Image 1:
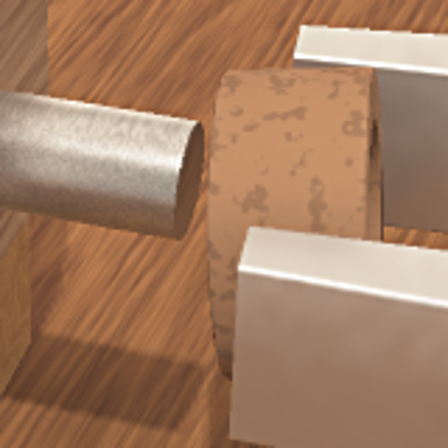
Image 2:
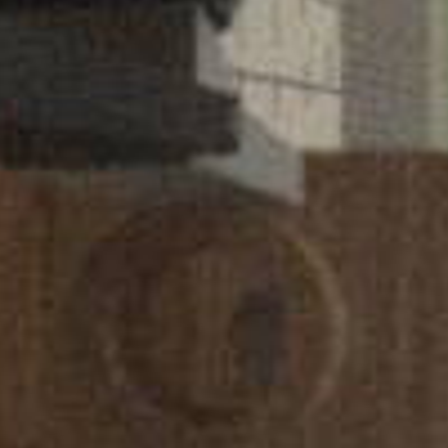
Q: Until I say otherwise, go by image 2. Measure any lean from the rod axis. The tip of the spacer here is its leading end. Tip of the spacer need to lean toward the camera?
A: Yes
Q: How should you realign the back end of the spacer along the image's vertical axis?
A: Tilt it up
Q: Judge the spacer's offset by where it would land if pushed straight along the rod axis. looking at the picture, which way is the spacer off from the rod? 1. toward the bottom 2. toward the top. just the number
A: 1
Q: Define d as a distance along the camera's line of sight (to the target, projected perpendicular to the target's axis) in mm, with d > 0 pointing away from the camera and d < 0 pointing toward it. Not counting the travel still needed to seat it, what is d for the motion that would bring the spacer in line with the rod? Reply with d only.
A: -5.1
